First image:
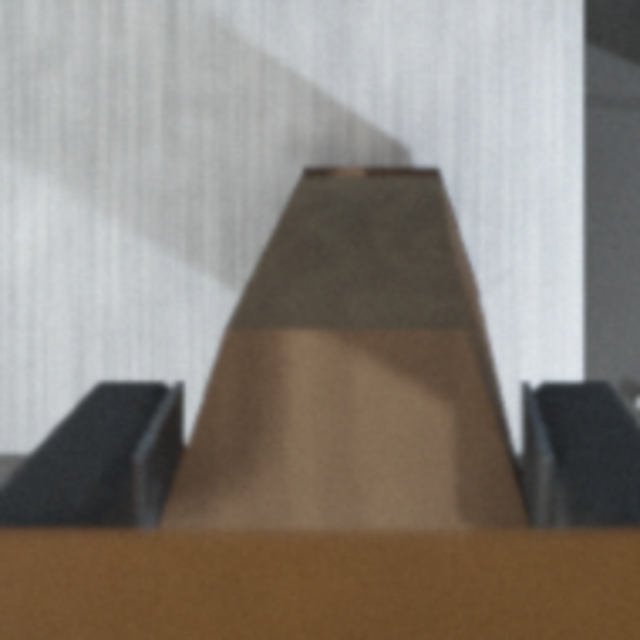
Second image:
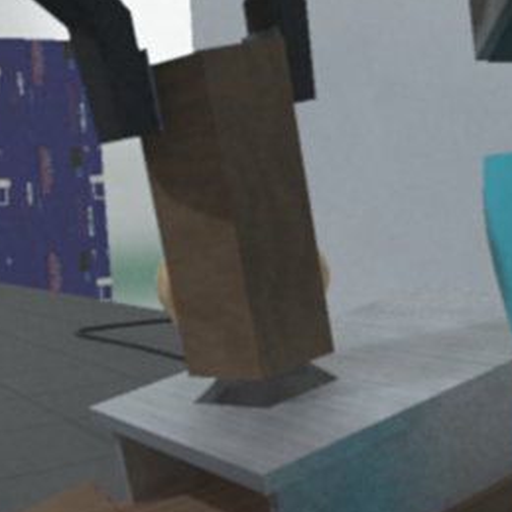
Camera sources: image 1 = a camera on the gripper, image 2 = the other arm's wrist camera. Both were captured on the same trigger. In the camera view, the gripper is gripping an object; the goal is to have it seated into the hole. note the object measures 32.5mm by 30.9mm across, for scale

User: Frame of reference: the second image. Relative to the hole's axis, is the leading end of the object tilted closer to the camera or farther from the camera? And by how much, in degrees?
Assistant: 0°

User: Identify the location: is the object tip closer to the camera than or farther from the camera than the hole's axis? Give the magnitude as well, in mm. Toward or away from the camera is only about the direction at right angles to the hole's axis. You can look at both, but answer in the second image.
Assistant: 0 mm
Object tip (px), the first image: x=370, y=272
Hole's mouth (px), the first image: x=371, y=260
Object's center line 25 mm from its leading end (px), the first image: x=363, y=330
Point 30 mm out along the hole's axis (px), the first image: x=363, y=326
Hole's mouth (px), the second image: x=264, y=383
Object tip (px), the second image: x=260, y=357
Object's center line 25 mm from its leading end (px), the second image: x=240, y=250
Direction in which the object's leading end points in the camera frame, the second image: [0.20, 0.95, 0.23]
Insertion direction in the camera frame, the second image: [0.20, 0.95, 0.23]
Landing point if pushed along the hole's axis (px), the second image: x=265, y=383
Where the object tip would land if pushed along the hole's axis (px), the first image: x=371, y=261
